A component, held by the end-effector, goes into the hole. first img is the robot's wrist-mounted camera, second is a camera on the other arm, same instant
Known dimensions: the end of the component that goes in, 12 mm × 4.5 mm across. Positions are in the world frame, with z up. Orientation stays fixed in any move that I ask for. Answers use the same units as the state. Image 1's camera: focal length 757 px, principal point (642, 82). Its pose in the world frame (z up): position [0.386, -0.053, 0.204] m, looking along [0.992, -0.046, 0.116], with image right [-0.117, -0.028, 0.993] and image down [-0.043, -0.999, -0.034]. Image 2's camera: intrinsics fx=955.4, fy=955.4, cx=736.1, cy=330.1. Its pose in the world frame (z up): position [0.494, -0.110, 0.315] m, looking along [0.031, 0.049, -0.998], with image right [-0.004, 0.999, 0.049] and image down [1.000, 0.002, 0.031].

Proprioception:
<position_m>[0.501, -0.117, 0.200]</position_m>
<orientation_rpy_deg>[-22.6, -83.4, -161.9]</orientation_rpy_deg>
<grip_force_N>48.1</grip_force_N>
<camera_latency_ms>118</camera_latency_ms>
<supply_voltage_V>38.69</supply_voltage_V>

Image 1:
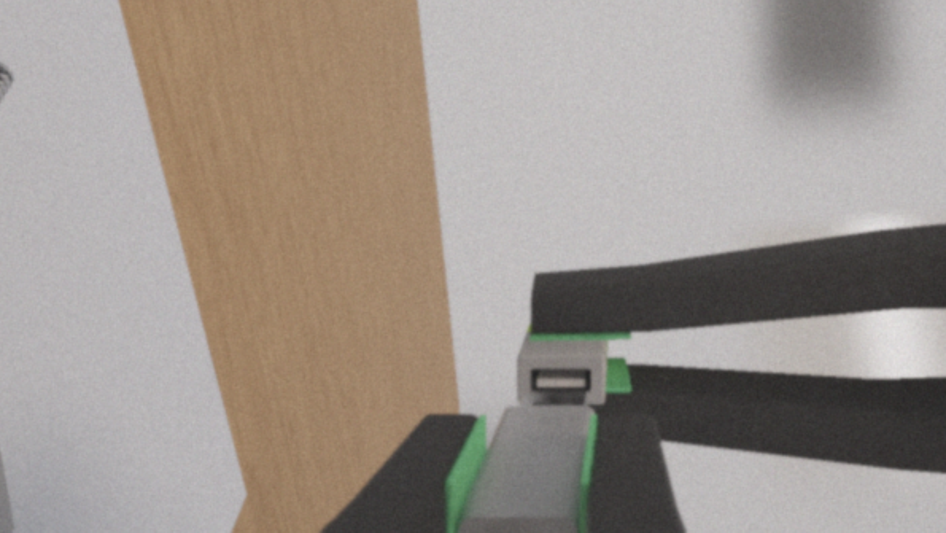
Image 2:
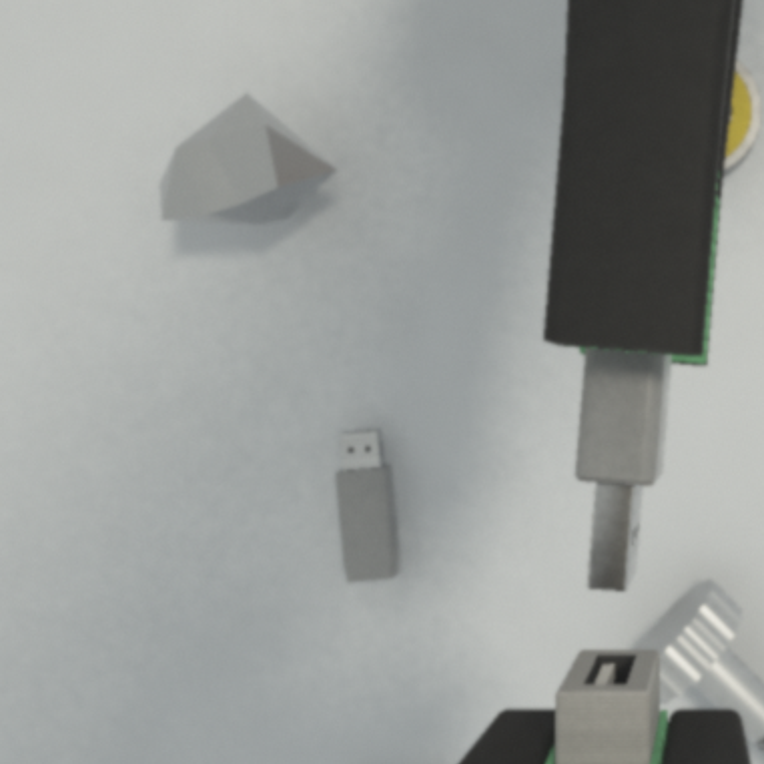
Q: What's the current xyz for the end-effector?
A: [0.501, -0.117, 0.200]

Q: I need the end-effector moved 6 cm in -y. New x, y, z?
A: [0.501, -0.177, 0.200]

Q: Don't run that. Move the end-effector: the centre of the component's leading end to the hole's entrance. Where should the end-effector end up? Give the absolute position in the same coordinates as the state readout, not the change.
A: [0.511, -0.117, 0.201]
